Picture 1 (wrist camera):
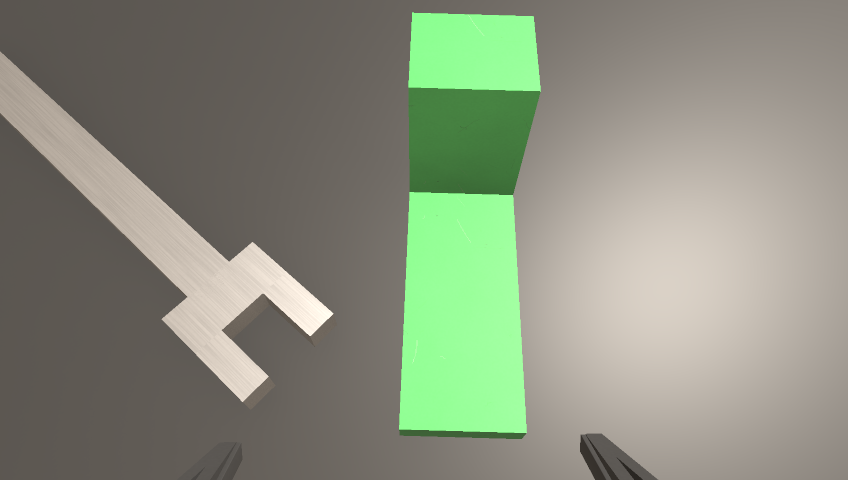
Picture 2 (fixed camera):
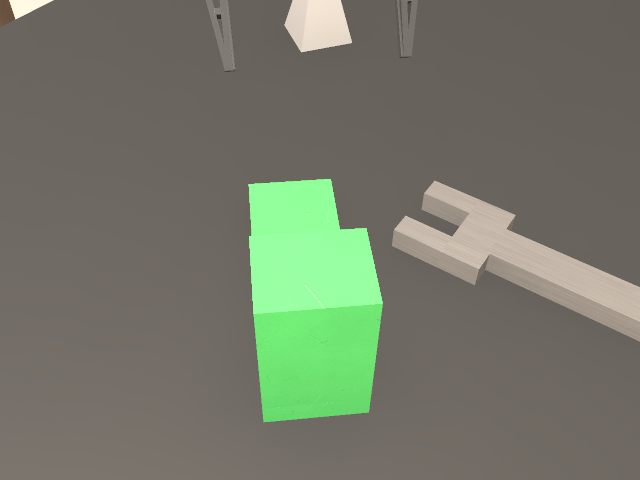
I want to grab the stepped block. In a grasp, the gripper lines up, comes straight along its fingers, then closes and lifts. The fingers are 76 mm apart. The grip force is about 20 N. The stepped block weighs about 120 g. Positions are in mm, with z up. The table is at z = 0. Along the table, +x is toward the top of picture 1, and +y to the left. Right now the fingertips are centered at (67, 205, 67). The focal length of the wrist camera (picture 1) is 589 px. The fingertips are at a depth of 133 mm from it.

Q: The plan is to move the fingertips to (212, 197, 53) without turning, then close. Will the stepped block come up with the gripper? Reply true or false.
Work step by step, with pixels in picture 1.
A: Open fingertips: (333, 40) and (540, 39)
Their height above the table: 53 mm
Way in: clear.
The fingers overlap it by 22 mm from their tips.
Width at the pads: 40 mm
Once gripped, the pads press on it head-on.
Weight: about 120 g
Center of mass: (464, 173)
The pads can hold that.
Answer: true
